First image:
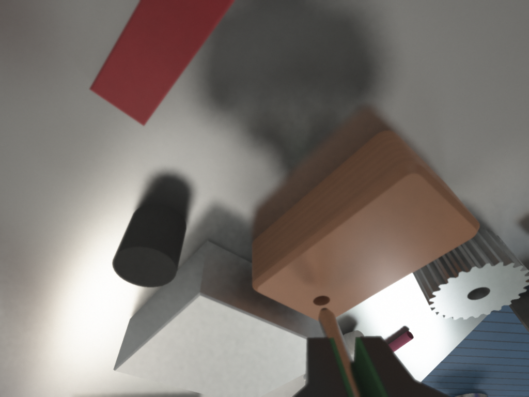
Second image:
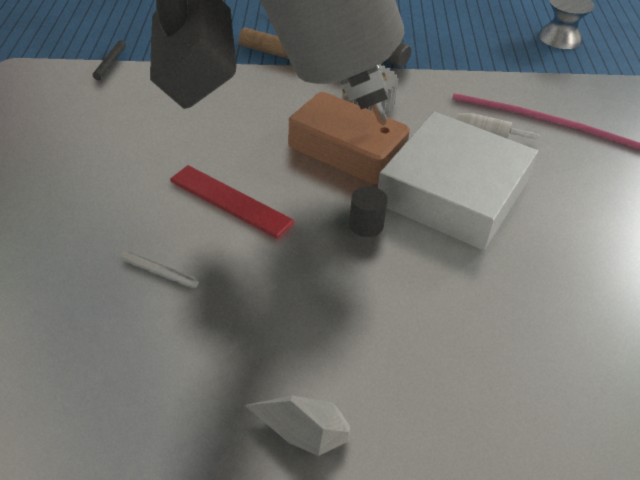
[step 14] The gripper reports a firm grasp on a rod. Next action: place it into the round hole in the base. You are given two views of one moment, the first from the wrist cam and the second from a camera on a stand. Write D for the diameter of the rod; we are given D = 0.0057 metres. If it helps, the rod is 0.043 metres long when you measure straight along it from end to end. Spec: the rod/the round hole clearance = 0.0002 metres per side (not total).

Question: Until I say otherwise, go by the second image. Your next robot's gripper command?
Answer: Swing the rod's tail end 23° right and 8° away from the camera, pivoting on its tip. Move the rod 0.11 cm right. Then slide it straight in.
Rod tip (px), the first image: [324, 312]
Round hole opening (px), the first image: [321, 300]
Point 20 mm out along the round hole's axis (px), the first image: [333, 358]
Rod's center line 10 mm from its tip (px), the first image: [331, 331]
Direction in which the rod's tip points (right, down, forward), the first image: [-0.03, -0.25, 0.97]
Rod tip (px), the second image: [383, 123]
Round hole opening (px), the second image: [384, 130]
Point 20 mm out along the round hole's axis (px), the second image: [388, 101]
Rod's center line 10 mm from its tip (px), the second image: [378, 110]
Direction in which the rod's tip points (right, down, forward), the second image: [0.36, 0.60, 0.71]
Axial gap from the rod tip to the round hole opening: 0.51 cm
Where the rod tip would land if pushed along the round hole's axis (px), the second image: [382, 130]
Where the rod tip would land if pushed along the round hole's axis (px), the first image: [321, 298]
